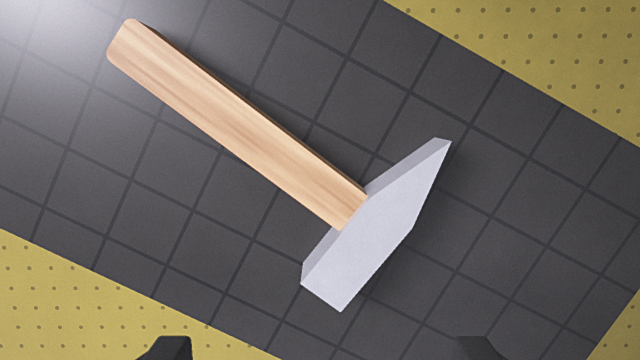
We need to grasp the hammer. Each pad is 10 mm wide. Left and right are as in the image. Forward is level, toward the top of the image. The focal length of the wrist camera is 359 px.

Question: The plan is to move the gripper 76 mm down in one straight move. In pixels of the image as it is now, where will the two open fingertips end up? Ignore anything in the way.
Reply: (244, 257) and (399, 257)

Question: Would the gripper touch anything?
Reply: No

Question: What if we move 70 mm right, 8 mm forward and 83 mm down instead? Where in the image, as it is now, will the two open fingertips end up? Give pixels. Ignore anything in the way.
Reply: (378, 237) and (529, 237)

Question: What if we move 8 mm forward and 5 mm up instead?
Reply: (185, 340) and (458, 340)

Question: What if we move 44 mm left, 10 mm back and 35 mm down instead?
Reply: (118, 319) and (312, 319)

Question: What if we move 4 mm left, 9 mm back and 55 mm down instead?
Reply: (226, 292) and (398, 292)
